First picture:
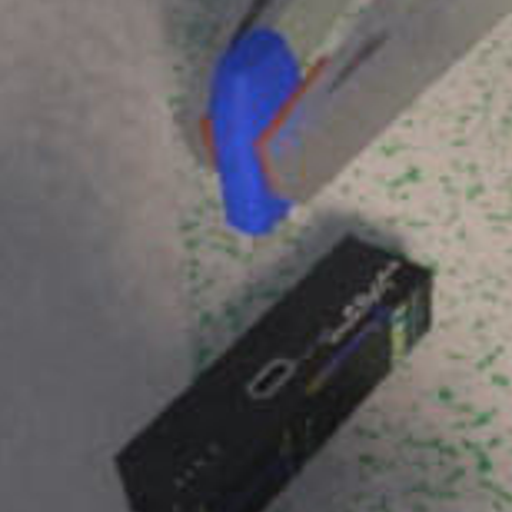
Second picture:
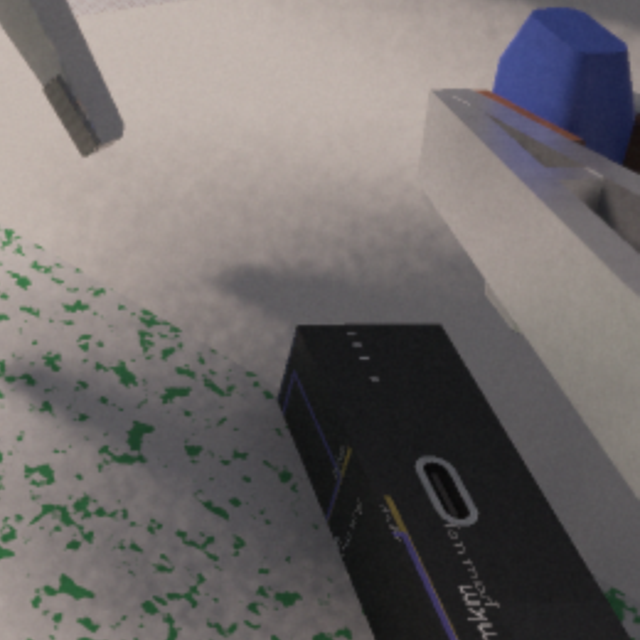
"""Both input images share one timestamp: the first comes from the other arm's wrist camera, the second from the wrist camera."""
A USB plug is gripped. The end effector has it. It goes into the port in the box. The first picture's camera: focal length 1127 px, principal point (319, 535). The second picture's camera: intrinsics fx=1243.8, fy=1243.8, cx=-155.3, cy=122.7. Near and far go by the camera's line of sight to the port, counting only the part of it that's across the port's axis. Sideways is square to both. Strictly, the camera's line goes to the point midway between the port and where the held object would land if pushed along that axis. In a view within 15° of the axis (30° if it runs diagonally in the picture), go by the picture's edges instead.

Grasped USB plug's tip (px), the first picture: (272, 237)
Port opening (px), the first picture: (271, 378)
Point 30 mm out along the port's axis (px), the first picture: (254, 245)
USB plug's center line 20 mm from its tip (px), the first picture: (260, 134)
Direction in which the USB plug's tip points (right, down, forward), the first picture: [0.05, 0.53, 0.85]
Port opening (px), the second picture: (446, 490)
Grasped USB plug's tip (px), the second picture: (508, 311)
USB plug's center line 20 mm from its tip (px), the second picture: (547, 153)
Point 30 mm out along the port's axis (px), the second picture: (517, 307)
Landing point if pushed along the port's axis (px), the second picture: (434, 503)
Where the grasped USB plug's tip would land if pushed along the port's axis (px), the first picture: (287, 376)
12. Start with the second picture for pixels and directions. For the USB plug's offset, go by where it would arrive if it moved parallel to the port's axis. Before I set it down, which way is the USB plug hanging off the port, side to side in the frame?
Left
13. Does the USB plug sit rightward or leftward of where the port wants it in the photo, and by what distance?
Leftward, 1 mm
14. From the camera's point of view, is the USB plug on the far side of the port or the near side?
The near side
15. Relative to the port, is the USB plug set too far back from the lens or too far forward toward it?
Too far forward toward the lens, 3 mm.
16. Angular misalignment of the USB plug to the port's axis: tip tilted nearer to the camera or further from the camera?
Nearer
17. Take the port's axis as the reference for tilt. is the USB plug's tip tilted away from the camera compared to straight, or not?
no
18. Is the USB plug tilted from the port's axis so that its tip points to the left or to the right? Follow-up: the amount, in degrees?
5.4° right
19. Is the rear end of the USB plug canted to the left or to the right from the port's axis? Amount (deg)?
5.4° left
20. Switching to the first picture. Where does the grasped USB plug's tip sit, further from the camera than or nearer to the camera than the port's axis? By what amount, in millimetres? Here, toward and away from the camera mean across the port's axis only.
0 mm
